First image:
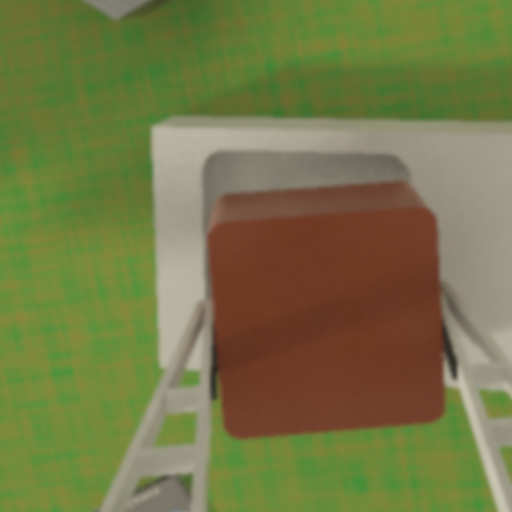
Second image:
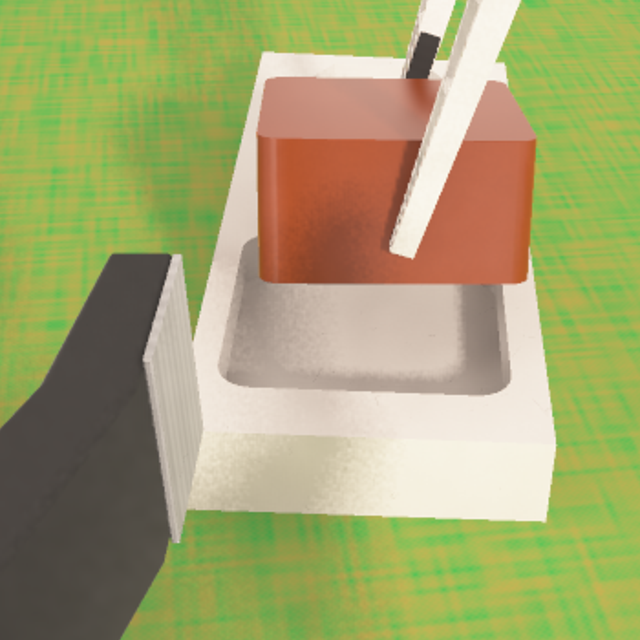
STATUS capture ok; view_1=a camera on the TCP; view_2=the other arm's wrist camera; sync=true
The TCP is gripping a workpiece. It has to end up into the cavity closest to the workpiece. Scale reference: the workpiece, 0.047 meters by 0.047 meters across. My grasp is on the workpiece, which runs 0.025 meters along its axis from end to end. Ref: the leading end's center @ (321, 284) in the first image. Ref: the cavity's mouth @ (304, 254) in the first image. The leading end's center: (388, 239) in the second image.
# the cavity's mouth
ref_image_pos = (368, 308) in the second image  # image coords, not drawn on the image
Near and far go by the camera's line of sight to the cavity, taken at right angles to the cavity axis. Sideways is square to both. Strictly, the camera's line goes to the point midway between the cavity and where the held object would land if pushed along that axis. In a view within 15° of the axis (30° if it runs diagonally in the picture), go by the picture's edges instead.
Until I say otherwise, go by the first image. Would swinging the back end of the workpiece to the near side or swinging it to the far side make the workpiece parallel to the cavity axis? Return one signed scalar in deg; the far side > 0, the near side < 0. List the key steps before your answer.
Leading end at (321, 284)
20 mm back along its center line: (327, 315)
If it were straight, that would be at (307, 316)
The difference has a component of 8.7 px to the near side
At about 4.41 px/mm, that's 8.7 / 4.41 = 2.0 mm
Its back end leans asin(2.0 / 20) = 6° that way, so its leading end points to the far side
=> 6

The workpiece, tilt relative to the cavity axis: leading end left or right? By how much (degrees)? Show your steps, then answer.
Leading end at (321, 284)
20 mm back along its center line: (327, 315)
If it were straight, that would be at (307, 316)
The difference has a component of 17.1 px right
At about 4.74 px/mm, that's 17.1 / 4.74 = 3.6 mm
Its back end leans asin(3.6 / 20) = 10° that way, so its leading end points left
=> 10° left

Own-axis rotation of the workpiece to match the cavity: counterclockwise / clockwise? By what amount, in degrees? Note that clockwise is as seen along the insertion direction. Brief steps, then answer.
Across its leading end, its midline runs from (220, 292) to (420, 276)
Matched to the cavity, that would run from (220, 286) to (420, 282)
So it's rolled about 3° counterclockwise
=> 3° clockwise

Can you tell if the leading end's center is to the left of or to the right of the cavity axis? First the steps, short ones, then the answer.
Leading end at (321, 284), cavity at (304, 254)
Gap along the axis ≈ 11.9 mm
Pushed straight in, it lands at (327, 268)
Its miss has a component of 26.7 px right
Scale that way ≈ 4.05 px/mm
Offset = 26.7 / 4.05 = 6.6 mm
=> right
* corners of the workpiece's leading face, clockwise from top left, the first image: (212, 194), (415, 179), (425, 371), (228, 387)
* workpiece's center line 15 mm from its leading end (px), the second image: (390, 162)
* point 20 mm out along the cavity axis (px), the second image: (371, 216)
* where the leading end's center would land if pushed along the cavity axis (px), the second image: (386, 292)
